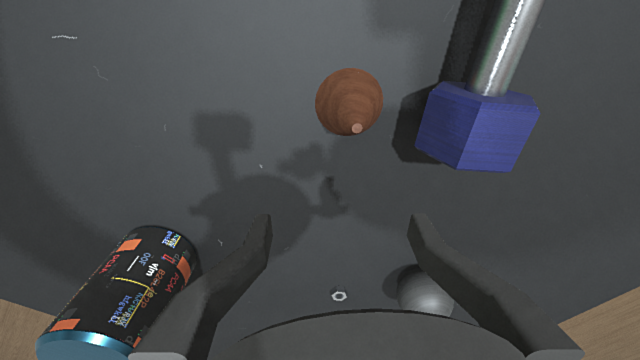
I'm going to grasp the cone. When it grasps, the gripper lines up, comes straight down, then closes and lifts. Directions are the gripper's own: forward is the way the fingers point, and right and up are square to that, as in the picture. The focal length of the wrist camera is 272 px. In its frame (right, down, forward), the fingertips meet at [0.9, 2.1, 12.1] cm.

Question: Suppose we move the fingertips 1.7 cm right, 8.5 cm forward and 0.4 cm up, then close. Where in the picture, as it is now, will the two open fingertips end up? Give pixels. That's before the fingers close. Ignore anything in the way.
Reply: [312, 140] and [399, 140]

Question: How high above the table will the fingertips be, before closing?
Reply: 3.1 cm

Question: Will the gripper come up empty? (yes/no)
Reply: yes

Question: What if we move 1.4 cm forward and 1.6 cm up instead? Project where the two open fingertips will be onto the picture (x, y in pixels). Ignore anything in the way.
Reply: [273, 180] and [406, 180]

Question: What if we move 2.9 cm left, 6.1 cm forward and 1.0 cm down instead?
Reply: [242, 175] and [335, 175]

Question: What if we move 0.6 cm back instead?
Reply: [269, 235] and [412, 235]

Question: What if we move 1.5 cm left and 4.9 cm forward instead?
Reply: [258, 170] and [360, 170]
